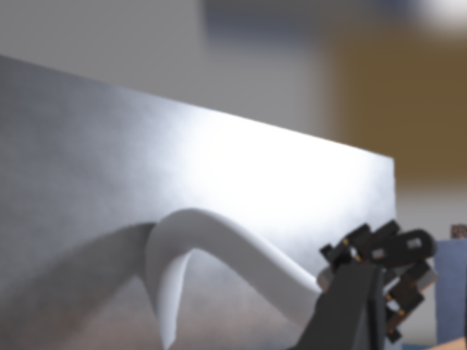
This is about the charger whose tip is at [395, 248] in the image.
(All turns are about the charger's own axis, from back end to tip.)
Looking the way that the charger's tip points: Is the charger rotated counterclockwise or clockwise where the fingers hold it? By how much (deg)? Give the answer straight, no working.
22.3 degrees counterclockwise

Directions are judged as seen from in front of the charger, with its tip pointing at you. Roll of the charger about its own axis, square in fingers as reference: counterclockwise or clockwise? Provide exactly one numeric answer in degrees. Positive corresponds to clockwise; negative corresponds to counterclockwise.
+22.3

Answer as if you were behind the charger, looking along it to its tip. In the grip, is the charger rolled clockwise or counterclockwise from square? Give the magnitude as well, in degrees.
22.3 degrees counterclockwise
